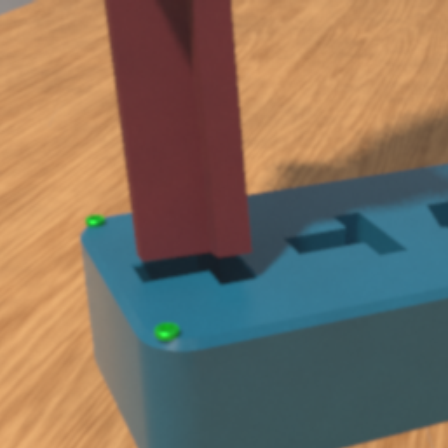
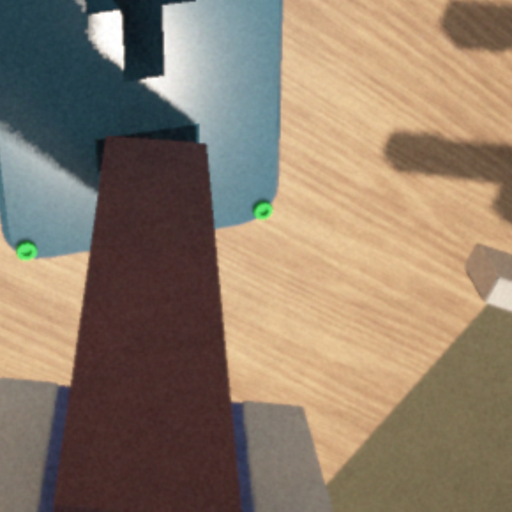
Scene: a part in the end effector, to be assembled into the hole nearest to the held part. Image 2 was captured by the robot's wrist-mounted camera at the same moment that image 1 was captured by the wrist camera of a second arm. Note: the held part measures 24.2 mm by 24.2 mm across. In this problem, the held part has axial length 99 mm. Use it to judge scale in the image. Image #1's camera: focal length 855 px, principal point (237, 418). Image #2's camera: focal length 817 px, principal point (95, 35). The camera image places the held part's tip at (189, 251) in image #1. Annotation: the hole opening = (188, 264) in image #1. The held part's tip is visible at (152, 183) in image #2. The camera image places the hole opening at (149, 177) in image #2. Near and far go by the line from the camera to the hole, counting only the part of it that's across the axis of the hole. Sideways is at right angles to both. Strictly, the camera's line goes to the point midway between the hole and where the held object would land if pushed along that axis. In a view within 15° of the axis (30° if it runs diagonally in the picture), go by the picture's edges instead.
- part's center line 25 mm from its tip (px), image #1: (177, 141)
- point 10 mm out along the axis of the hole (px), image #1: (187, 225)
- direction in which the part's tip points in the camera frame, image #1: [0.09, 0.93, 0.36]
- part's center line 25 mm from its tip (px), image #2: (151, 244)
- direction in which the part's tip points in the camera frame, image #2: [0.08, -0.36, 0.93]
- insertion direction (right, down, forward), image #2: [-0.19, -0.36, 0.92]
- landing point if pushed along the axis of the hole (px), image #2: (149, 176)
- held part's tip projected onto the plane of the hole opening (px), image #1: (190, 264)
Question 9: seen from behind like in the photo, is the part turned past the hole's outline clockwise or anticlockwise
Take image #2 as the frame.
clockwise
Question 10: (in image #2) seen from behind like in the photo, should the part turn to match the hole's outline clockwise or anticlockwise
anticlockwise
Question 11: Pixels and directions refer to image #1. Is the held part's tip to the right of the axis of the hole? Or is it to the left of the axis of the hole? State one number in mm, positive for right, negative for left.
0
